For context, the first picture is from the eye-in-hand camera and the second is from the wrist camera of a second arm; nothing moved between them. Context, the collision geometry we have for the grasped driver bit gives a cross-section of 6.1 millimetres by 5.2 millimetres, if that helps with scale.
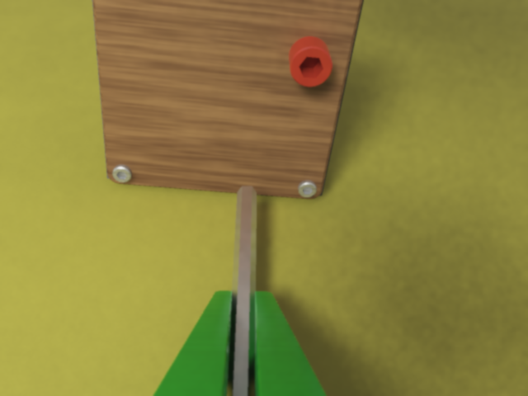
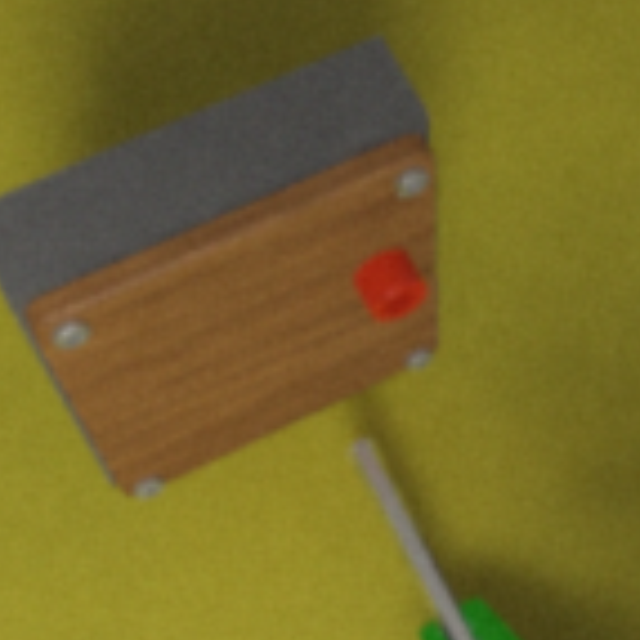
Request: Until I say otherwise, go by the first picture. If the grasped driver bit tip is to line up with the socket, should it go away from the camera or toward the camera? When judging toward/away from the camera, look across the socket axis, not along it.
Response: toward
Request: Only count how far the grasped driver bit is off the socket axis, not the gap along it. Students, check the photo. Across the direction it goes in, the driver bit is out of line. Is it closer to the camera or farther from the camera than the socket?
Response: Farther
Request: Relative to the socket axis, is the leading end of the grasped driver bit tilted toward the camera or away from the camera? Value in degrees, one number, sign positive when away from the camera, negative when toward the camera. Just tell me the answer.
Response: -4.8
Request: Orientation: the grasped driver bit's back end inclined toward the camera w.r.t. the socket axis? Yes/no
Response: no
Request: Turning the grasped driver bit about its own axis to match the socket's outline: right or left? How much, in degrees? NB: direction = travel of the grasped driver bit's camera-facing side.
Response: right, 3.7°
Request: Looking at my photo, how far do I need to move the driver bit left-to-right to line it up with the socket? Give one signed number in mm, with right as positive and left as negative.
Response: +21 mm
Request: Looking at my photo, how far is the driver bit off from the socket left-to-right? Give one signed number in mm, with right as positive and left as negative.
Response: -21 mm
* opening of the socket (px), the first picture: (311, 67)
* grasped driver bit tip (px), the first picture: (247, 191)
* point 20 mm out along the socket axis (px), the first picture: (317, 99)
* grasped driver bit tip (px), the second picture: (358, 444)
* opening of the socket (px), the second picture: (401, 303)
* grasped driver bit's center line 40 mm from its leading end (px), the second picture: (449, 616)
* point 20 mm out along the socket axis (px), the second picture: (451, 391)
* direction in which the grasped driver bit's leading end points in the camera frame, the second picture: [-0.47, -0.84, 0.26]
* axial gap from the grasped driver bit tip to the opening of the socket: 7 mm
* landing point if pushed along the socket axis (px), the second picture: (344, 417)
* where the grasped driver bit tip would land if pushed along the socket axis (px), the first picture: (247, 179)
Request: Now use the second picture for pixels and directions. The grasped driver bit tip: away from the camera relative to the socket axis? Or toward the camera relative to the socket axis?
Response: away
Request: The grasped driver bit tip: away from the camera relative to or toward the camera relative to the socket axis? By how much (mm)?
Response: away, 36 mm
